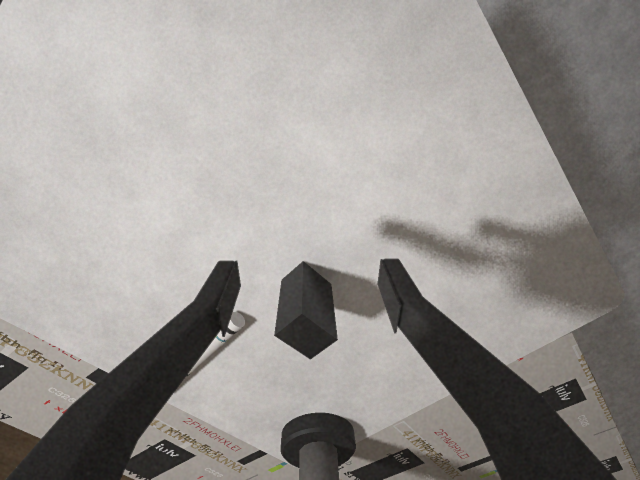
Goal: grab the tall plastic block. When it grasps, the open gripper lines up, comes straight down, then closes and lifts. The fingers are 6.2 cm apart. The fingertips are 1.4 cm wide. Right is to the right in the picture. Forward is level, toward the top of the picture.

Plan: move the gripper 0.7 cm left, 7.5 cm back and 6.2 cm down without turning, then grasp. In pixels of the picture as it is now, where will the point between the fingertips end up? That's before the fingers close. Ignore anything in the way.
(302, 308)

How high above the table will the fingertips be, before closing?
3.9 cm

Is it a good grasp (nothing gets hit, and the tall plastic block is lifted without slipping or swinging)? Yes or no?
Yes
